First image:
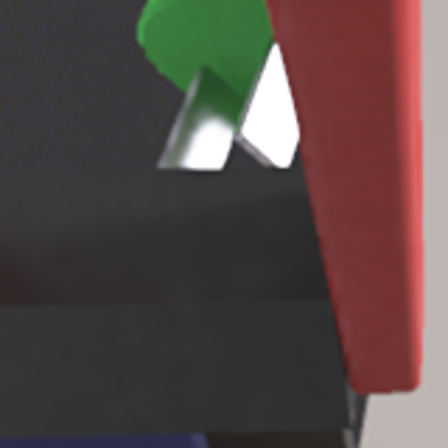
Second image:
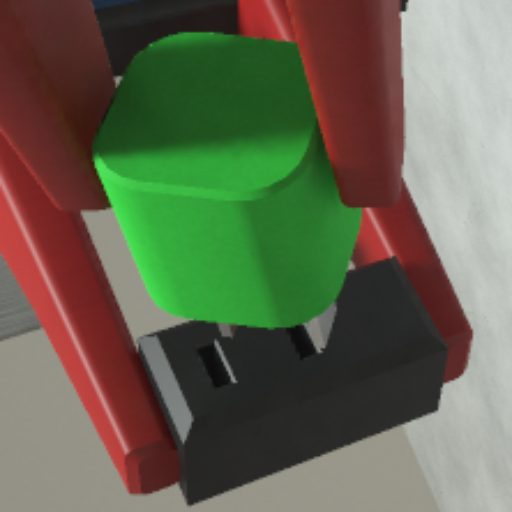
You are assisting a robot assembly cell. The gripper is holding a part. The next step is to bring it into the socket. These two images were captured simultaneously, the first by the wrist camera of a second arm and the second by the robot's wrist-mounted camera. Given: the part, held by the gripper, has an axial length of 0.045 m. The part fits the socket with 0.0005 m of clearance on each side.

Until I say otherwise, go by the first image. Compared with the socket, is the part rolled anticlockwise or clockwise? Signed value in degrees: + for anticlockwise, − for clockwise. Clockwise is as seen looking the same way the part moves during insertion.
-37

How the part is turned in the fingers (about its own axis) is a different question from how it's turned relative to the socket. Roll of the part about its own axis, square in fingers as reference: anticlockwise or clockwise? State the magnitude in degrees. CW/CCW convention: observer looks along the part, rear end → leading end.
clockwise, 9 deg

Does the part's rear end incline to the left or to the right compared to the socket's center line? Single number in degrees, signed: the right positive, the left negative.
+9

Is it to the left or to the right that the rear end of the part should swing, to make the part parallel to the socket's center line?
left

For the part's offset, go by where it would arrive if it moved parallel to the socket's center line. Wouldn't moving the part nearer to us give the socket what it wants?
Yes

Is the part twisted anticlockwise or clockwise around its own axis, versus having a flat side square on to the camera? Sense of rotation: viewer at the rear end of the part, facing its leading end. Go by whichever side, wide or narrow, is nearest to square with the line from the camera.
anticlockwise

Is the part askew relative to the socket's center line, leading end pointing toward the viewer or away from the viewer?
away

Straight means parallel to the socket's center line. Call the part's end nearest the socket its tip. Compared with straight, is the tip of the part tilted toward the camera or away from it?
The tip is tilted 5° away from the camera.
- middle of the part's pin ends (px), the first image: (217, 176)
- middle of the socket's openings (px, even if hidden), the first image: (214, 222)
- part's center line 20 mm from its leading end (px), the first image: (264, 50)
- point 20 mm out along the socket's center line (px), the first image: (234, 90)
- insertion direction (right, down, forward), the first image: [0.05, 0.76, -0.65]
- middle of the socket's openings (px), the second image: (258, 349)
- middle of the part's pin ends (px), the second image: (280, 324)
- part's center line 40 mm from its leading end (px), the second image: (224, 135)
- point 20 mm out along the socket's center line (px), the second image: (258, 265)
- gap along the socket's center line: 11.0 mm
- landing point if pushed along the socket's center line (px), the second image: (279, 368)
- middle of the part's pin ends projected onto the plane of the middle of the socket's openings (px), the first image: (206, 250)
